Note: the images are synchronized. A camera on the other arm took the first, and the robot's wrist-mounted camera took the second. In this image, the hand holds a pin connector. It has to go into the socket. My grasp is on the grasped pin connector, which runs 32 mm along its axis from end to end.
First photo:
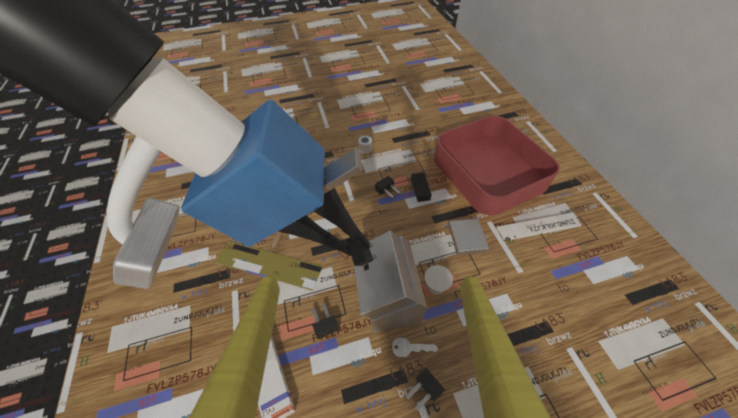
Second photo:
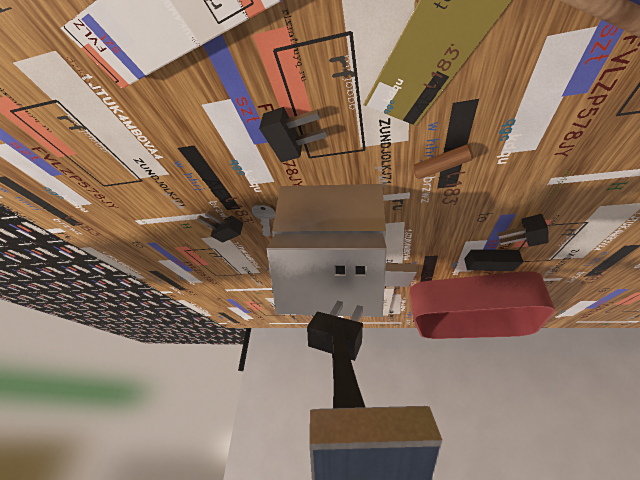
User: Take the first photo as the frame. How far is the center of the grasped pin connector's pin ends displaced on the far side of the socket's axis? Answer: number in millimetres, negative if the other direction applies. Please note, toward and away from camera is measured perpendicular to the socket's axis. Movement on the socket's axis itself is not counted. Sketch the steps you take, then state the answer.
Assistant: The first photo: leading end at [373, 251], socket at [365, 261]
The second photo: leading end at [350, 305], socket at [350, 270]
Let g be the gap along the axis, d the offset away from the first photo's camera, and s the offset downward in the first photo
s ≈ -12.5 mm
In the first photo it looks -2.4 mm out along the axis: 0.64 g + 0.77 d + 0.02 s = -2.4
In the second photo it looks 20.3 mm out along the axis: 0.51 g - 0.59 d - 0.62 s = 20.3
Solving: g = 10.9 mm, d = -11.9 mm
Final answer: -11.9
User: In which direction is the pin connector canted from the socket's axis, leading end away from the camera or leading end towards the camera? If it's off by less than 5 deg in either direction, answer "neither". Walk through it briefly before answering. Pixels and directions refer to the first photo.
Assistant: Leading end at [373, 251]
30 mm back along its center line: [356, 249]
If it were straight, that would be at [354, 240]
The difference has a component of 5.5 px towards the camera
At about 0.84 px/mm, that's 5.5 / 0.84 = 6.5 mm
Its rear end leans asin(6.5 / 30) = 13° that way, so its leading end points away from the camera
Final answer: away
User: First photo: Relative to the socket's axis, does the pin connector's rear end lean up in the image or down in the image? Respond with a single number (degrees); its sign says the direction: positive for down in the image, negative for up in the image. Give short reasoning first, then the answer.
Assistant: Leading end at [373, 251]
30 mm back along its center line: [356, 249]
If it were straight, that would be at [354, 240]
The difference has a component of 7.1 px down in the image
At about 1.15 px/mm, that's 7.1 / 1.15 = 6.2 mm
Its rear end leans asin(6.2 / 30) = 12° that way, so its leading end points up in the image
Final answer: 12
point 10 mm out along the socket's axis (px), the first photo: [359, 258]
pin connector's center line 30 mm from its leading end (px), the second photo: [331, 341]
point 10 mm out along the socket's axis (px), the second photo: [350, 280]
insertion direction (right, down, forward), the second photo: [0.10, -0.41, 0.90]
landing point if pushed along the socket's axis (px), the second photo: [350, 294]
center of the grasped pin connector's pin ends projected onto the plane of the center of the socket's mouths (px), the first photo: [379, 254]
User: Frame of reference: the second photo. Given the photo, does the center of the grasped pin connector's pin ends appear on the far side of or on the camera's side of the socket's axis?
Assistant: far side
